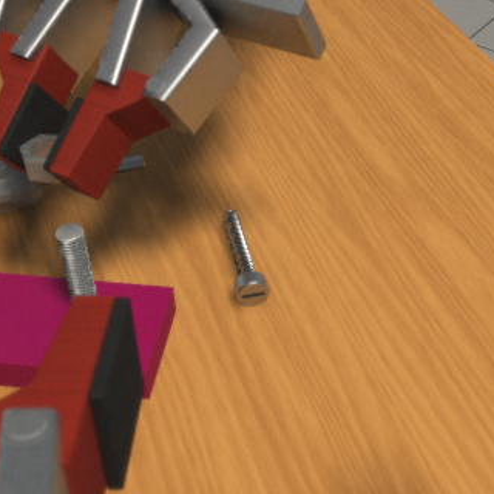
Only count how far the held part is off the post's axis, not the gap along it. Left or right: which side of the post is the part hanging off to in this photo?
left
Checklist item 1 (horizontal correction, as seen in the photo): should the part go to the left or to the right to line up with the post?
Right
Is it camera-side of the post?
No.
